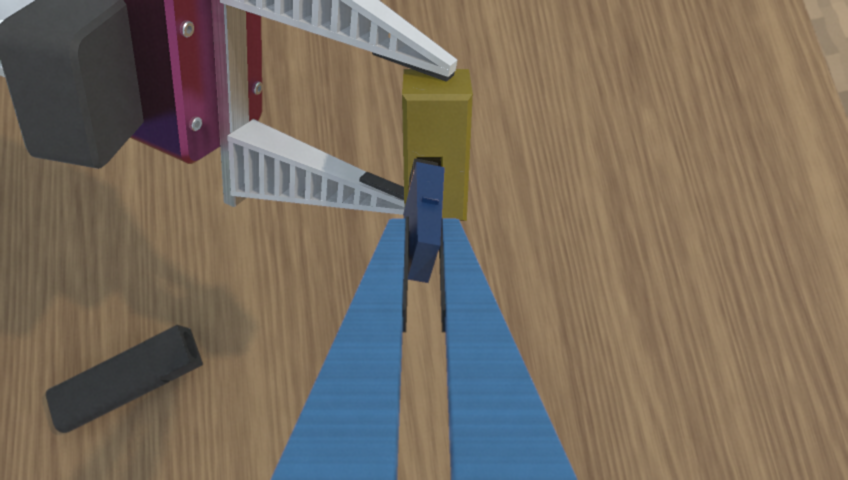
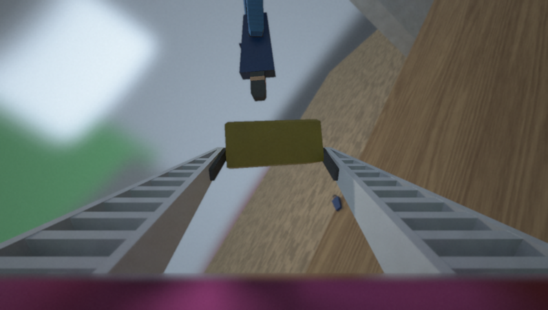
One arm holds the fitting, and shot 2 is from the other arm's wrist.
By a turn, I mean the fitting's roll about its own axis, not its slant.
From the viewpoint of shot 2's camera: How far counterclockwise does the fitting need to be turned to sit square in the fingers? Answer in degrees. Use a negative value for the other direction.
-13
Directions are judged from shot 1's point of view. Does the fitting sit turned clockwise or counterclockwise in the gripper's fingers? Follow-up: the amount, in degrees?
13° clockwise
